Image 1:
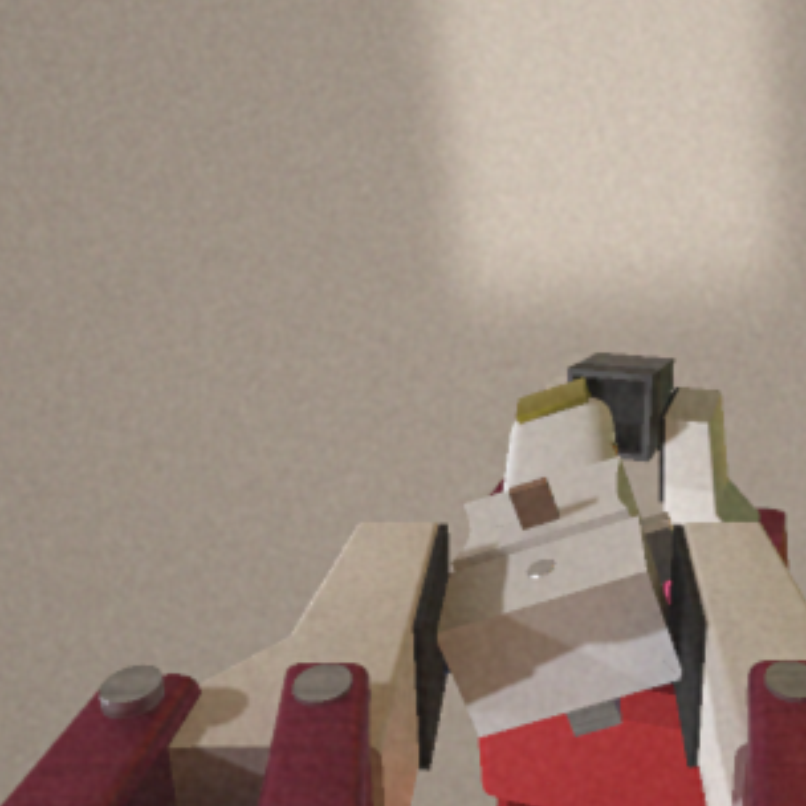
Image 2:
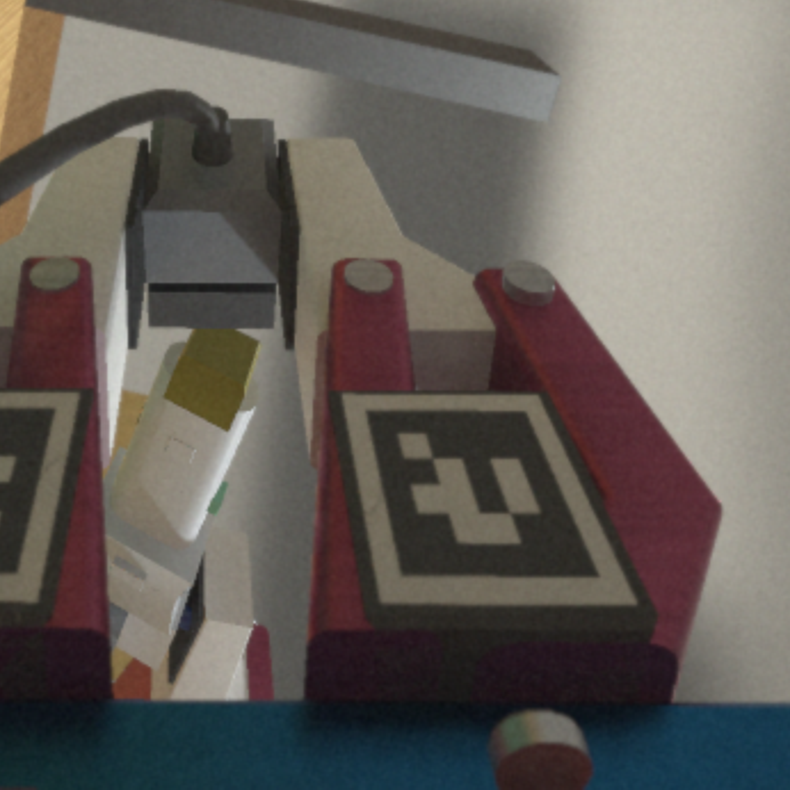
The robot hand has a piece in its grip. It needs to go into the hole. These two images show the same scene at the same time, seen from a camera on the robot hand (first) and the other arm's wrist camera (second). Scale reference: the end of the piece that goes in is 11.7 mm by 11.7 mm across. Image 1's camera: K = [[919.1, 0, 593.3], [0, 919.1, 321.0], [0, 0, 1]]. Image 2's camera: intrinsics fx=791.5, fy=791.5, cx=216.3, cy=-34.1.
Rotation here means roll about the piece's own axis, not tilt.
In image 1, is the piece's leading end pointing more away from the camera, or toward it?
away
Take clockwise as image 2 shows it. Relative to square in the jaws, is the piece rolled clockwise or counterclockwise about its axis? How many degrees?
clockwise, 18.8 deg
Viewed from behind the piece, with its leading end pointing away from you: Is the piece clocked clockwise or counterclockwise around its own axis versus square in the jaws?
counterclockwise
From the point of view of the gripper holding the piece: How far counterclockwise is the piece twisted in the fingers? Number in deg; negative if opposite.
18.8
